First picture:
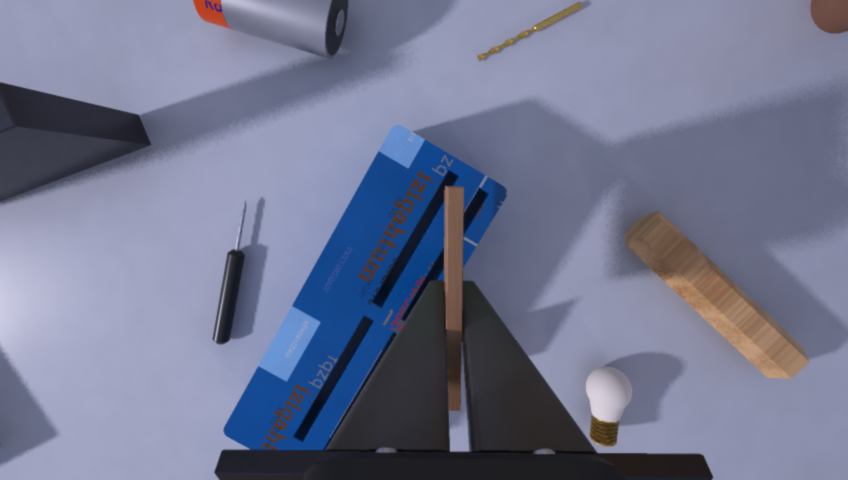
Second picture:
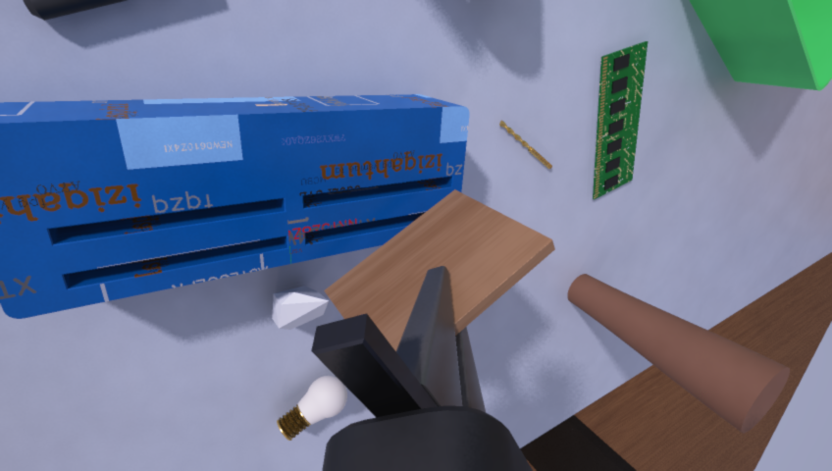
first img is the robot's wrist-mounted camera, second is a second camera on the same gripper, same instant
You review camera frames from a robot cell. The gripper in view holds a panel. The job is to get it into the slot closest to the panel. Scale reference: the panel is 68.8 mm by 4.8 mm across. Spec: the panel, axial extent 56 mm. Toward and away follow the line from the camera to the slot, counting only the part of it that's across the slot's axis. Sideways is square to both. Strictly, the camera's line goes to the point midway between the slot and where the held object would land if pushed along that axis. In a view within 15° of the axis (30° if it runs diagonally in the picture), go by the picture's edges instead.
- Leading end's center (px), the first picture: (449, 267)
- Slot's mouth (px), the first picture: (444, 257)
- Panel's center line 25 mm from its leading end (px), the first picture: (451, 280)
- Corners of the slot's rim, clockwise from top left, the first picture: (479, 188), (489, 193), (411, 324), (401, 319)
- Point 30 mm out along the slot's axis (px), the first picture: (447, 270)
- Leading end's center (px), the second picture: (394, 241)
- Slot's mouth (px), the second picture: (383, 225)
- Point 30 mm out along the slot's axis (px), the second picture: (419, 254)
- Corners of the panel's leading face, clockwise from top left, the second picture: (323, 290), (454, 189), (458, 197), (329, 297)
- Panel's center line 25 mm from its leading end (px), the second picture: (425, 268)
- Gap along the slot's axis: 12.0 mm
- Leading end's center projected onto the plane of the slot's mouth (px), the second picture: (381, 231)
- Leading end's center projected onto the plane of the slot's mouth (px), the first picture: (448, 262)
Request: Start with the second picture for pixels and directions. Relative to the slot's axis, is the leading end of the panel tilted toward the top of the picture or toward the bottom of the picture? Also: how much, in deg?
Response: 0°
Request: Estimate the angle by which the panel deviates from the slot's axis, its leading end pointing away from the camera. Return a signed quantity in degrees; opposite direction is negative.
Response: 1
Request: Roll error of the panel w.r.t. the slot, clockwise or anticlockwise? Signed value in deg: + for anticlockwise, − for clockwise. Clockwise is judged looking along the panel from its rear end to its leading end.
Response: 30
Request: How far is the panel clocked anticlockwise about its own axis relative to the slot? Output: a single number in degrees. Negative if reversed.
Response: 30
